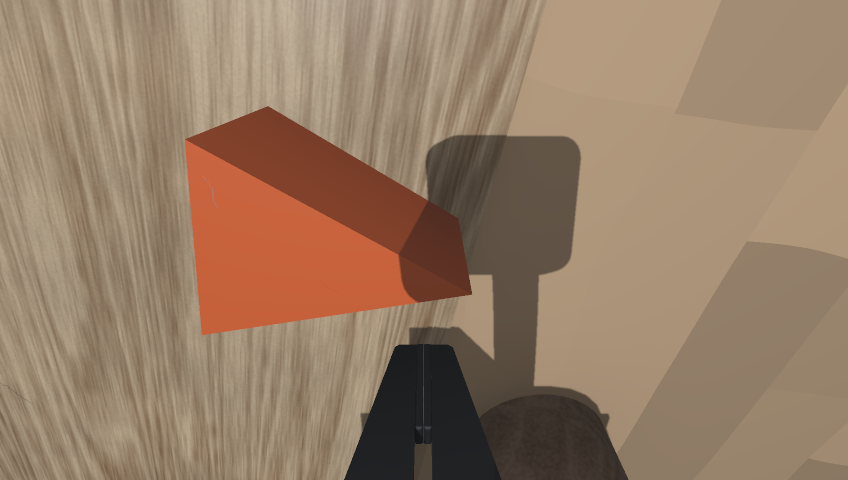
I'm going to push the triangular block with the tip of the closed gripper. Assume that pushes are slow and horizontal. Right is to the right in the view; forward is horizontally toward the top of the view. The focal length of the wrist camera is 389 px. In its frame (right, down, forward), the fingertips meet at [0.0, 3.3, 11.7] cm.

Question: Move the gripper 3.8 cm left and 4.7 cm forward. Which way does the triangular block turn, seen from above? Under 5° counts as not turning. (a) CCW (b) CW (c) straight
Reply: b

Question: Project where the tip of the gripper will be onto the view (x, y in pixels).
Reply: [267, 203]

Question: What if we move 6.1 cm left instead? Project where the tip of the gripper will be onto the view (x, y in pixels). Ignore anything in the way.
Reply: [221, 349]

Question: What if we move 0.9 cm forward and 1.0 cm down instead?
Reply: [424, 306]

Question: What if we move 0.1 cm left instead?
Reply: [420, 350]
